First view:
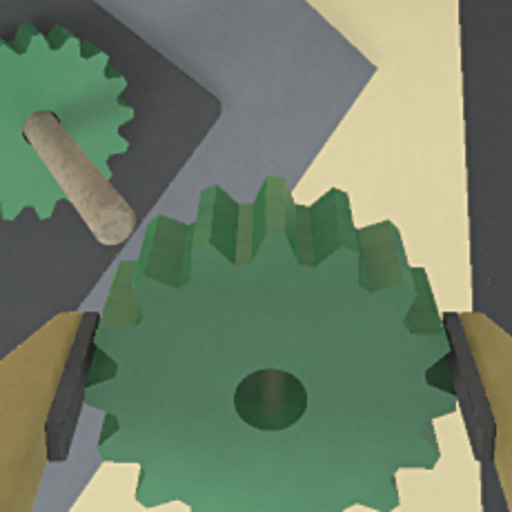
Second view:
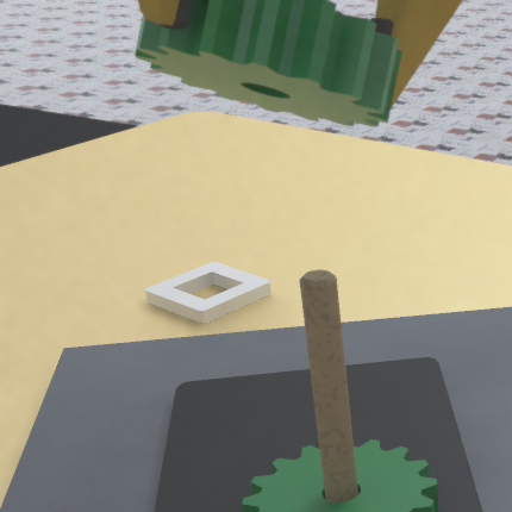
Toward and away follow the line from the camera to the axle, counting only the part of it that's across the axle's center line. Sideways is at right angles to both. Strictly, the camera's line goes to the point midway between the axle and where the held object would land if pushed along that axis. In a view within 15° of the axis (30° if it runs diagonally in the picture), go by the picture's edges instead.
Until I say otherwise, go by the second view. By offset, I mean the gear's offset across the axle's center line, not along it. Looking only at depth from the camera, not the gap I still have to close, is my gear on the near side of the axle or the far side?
It's on the near side.

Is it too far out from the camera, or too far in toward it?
Too far in toward the camera, 6 mm.

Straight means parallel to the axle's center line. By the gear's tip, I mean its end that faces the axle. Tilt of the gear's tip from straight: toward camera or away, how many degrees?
Toward, 24°

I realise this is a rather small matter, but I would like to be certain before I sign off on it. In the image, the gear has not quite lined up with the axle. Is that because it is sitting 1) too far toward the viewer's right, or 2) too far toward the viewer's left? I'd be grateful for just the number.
2

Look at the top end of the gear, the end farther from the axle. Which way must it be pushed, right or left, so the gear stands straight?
Left
